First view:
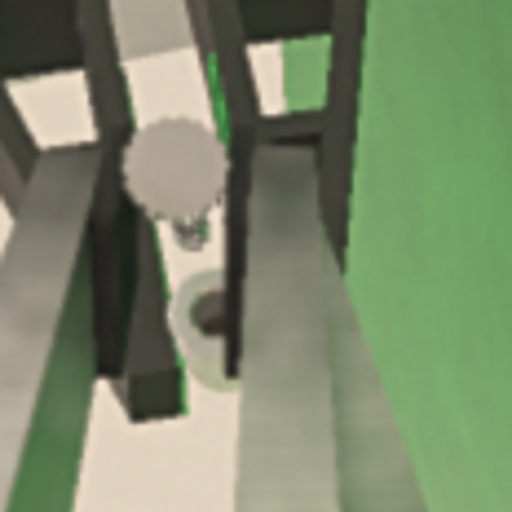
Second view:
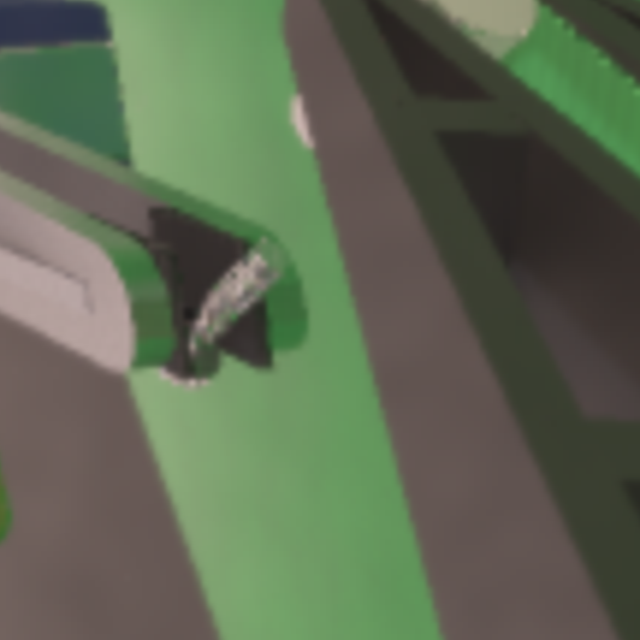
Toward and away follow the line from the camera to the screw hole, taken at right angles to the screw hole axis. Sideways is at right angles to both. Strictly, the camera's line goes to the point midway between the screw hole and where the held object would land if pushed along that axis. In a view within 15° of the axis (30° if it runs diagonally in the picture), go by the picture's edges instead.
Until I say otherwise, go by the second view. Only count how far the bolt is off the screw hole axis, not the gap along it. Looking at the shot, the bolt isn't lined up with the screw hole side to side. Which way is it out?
Right
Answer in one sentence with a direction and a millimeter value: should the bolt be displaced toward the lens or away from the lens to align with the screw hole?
It should be displaced 3.0 mm away from the lens.
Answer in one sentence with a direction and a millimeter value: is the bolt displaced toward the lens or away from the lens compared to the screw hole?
It is displaced 3.0 mm toward the lens.
